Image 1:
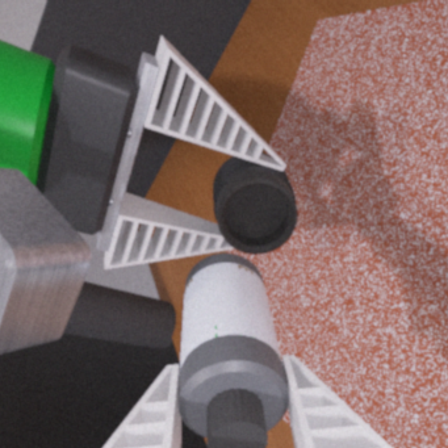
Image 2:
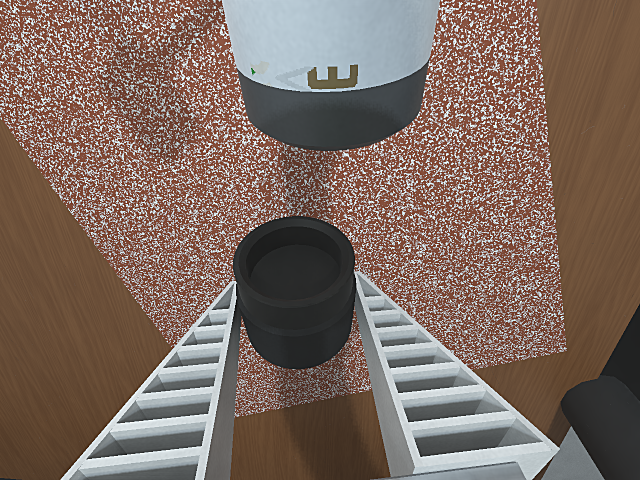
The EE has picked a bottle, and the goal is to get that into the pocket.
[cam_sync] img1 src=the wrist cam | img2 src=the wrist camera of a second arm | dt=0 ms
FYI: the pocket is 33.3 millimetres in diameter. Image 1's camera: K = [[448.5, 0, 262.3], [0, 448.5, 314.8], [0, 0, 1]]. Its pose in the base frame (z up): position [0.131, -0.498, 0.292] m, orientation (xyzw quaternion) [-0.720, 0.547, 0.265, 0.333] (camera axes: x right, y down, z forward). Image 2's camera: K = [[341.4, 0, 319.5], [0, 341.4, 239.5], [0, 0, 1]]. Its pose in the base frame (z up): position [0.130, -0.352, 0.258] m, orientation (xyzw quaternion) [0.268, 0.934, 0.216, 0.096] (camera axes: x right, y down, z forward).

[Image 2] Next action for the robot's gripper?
Swing the bottle's back end 2.7 deg to the right, pivoting on its leading end. Move the bottle 10.6 mm to the left and 16.4 mm away from the viewer. Then guide it straight in.
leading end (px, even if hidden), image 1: (224, 286)
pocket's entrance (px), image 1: (257, 219)
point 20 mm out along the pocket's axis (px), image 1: (262, 236)
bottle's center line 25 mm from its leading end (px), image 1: (227, 320)
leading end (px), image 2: (332, 110)
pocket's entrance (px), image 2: (294, 255)
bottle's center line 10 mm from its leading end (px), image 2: (331, 52)
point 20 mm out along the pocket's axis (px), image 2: (290, 210)
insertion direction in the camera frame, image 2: [0.00, 0.70, 0.71]
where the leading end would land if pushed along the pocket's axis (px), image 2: (328, 293)
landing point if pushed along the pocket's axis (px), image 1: (219, 224)
